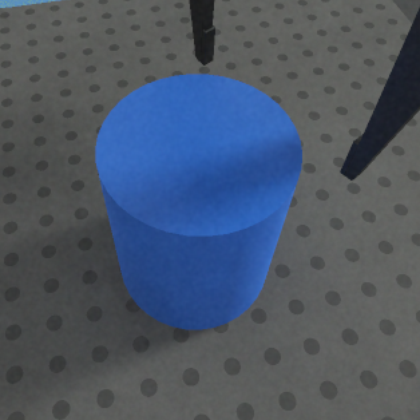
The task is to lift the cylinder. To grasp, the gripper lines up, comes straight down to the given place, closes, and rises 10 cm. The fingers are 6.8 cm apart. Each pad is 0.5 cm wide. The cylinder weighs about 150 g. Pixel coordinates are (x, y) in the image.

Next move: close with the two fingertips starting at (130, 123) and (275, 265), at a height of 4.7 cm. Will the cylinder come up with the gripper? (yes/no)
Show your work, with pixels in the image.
Way in: clear.
The fingers overlap it by 2.1 cm from their tips.
Width at the pads: 5.5 cm
Once gripped, the pads press on it head-on.
Weight: about 150 g
Center of mass: (195, 209), 0.1 cm horizontally from the middle of where it's gripped
The pads can hold that.
Answer: yes
